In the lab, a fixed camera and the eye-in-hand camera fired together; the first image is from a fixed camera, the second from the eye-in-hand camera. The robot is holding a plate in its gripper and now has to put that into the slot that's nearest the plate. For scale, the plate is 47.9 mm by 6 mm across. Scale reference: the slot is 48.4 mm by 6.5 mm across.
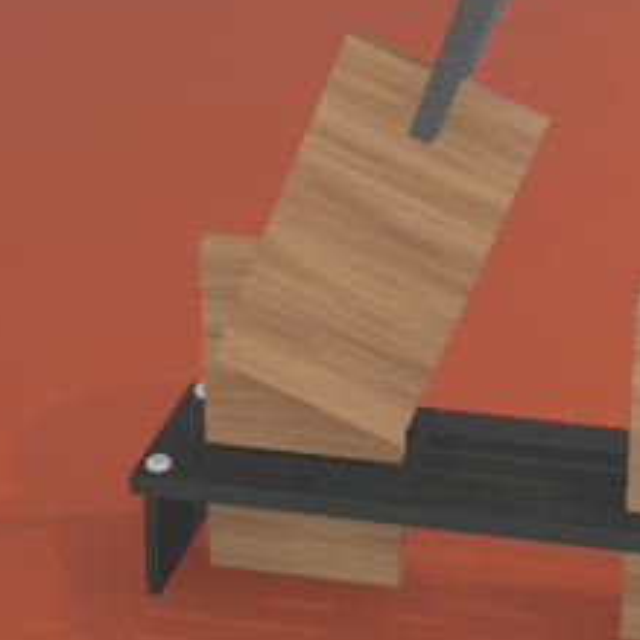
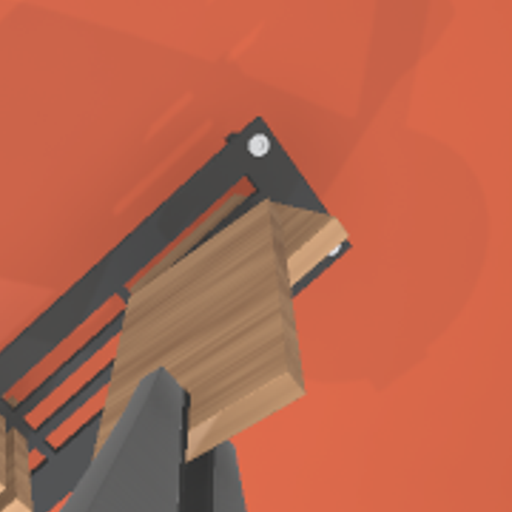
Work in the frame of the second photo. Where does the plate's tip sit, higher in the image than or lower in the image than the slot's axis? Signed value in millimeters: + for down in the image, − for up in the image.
3
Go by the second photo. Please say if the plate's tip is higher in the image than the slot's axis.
no
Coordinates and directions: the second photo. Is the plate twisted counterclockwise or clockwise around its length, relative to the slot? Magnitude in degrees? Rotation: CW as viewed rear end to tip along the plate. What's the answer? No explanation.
clockwise, 1 deg
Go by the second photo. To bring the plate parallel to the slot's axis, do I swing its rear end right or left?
right
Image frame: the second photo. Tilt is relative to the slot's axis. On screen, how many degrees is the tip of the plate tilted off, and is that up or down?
16°, up
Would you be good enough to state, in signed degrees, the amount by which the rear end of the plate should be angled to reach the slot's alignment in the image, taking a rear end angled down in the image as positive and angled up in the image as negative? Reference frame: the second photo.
-16°
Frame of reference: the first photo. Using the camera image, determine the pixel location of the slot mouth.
(294,465)
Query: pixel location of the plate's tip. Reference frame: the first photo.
(308,397)
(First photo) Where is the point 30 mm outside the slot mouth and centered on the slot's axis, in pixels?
(293,353)
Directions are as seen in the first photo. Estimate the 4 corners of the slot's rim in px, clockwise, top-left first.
(200,448), (397,470), (391,484), (192,461)
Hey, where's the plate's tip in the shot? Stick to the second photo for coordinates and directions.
(201,257)
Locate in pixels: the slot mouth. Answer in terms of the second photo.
(191,238)
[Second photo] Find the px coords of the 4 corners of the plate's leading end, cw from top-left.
(128,297), (267,197), (280,215), (141,312)
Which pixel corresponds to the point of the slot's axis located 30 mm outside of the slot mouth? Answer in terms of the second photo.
(217,251)
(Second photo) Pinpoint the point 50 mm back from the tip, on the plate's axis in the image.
(195,347)
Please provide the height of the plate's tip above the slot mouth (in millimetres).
18 mm
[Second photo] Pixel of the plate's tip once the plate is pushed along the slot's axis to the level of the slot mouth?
(187,249)
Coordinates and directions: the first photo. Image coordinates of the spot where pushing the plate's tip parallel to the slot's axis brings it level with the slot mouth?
(309,463)
